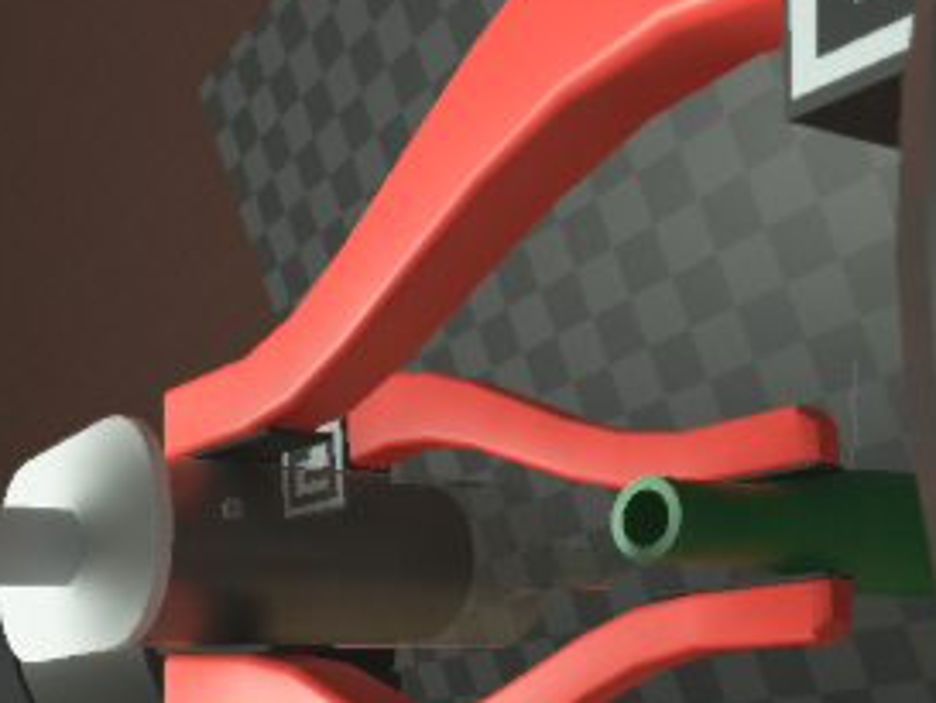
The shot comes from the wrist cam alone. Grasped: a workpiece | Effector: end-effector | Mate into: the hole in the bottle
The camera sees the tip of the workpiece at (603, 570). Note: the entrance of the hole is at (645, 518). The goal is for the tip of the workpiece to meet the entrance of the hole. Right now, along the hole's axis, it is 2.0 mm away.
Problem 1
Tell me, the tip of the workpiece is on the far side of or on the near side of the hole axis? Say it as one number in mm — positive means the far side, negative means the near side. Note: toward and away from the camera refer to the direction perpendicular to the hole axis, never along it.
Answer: 4
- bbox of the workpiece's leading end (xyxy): [588, 551, 618, 589]

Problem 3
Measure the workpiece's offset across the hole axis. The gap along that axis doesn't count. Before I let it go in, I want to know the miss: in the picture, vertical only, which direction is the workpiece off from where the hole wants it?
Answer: Down
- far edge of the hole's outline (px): (622, 517)
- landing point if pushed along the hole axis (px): (615, 570)
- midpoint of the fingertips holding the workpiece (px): (185, 559)
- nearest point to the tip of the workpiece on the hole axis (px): (632, 517)

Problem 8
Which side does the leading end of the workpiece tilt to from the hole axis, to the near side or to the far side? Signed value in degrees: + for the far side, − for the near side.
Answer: 0

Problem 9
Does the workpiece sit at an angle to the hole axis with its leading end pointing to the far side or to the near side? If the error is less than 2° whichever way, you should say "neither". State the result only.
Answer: neither
